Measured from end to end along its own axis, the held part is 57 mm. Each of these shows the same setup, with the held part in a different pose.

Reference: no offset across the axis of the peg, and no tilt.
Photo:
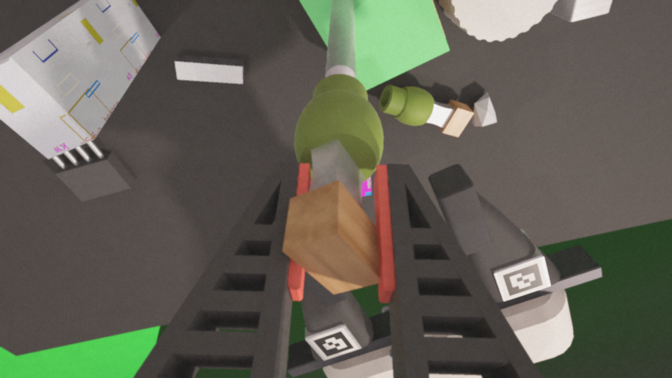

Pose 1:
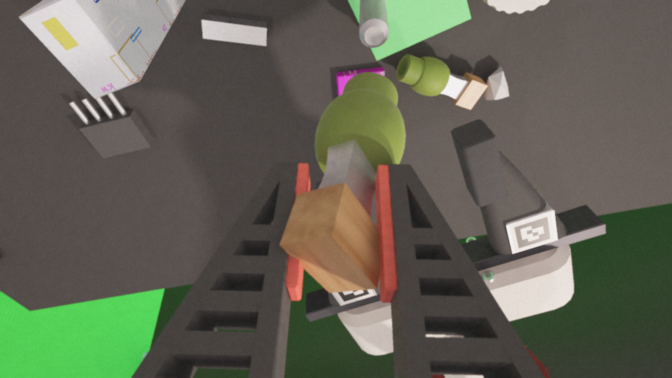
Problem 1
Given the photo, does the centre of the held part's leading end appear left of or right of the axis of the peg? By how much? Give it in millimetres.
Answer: left, 2 mm
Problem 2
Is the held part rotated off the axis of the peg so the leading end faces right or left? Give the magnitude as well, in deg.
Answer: right, 8°
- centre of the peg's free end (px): (374, 36)
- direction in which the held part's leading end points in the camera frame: [0.19, -0.74, 0.65]

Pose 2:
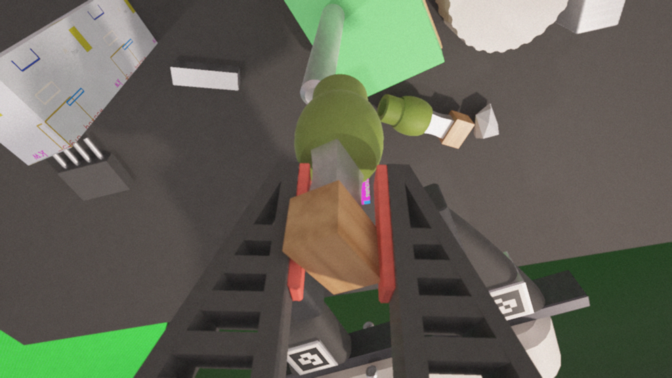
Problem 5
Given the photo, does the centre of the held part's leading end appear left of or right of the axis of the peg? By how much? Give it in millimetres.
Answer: right, 7 mm
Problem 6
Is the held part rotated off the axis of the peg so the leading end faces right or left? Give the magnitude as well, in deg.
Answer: left, 3°
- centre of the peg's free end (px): (315, 97)
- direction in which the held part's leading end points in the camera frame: [0.02, -0.73, 0.69]

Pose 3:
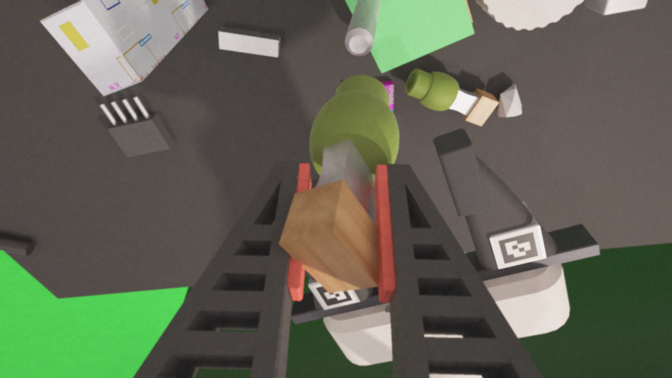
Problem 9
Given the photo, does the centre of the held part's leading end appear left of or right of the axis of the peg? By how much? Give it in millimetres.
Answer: right, 5 mm
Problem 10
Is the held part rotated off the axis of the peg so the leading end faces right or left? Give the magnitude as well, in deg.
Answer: 0°
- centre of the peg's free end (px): (358, 44)
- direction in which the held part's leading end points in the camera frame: [0.15, -0.71, 0.68]

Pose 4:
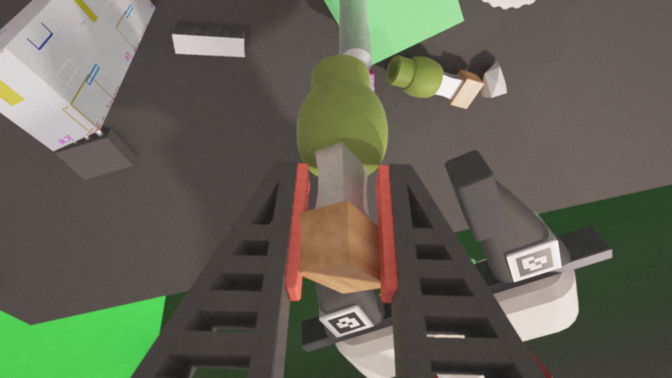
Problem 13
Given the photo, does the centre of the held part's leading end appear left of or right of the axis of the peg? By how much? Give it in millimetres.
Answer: left, 4 mm
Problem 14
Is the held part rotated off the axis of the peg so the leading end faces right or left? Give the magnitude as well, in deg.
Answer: left, 1°
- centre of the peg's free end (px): (355, 66)
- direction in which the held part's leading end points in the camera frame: [-0.01, -0.87, 0.50]
